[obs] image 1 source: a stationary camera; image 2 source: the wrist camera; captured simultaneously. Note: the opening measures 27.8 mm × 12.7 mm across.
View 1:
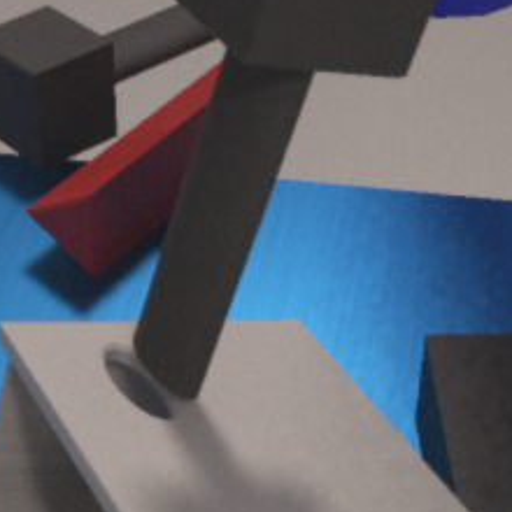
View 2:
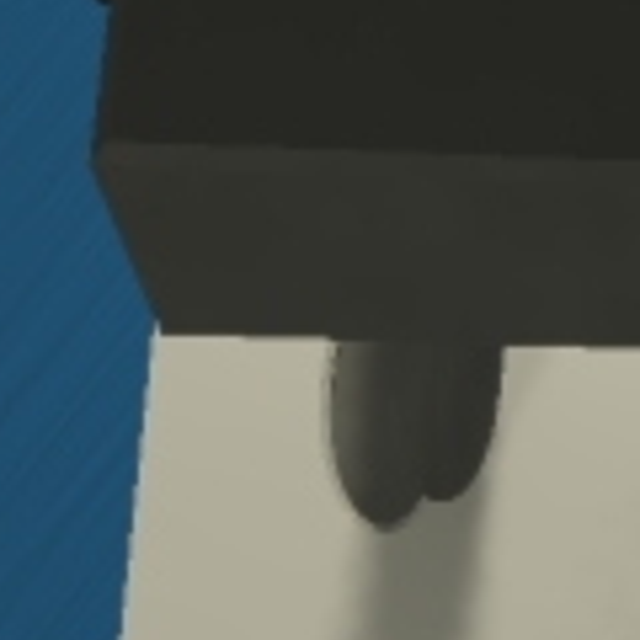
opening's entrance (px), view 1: (140, 380)
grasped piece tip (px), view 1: (165, 365)
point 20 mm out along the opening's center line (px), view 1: (165, 305)
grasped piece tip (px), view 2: (446, 374)
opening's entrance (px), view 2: (389, 390)
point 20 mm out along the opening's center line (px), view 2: (385, 339)
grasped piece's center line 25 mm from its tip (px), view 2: (447, 306)
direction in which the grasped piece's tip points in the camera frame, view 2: [-0.07, 0.44, 0.90]
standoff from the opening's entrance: 3.3 mm
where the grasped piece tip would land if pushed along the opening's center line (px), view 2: (446, 382)
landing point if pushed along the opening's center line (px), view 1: (161, 377)
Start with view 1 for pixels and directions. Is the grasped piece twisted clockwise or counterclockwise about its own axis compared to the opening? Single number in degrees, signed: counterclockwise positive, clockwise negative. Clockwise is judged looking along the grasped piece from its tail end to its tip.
0.0
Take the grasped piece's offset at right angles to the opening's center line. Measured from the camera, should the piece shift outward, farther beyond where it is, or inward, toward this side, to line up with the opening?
Inward
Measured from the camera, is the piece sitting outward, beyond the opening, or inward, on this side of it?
Outward
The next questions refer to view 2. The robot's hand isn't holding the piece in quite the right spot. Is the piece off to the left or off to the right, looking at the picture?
It's off to the right.
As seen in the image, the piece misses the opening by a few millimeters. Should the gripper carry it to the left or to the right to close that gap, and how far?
To the left, 6.0 mm
